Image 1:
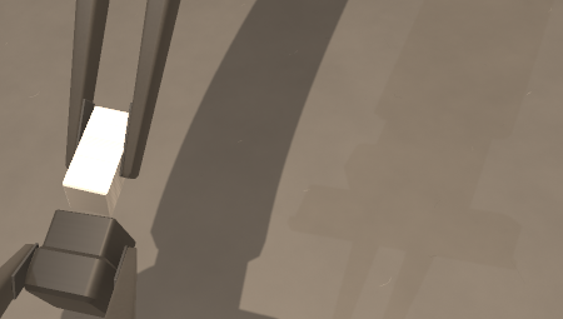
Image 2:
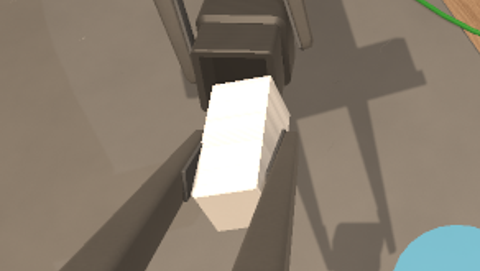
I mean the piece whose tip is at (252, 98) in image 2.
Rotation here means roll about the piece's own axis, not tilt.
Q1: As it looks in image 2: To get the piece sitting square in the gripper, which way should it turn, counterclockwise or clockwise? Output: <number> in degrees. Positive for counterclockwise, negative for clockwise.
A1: -13

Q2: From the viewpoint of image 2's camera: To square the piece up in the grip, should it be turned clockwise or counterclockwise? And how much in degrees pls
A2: 13 degrees clockwise

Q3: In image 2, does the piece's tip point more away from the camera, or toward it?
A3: Away
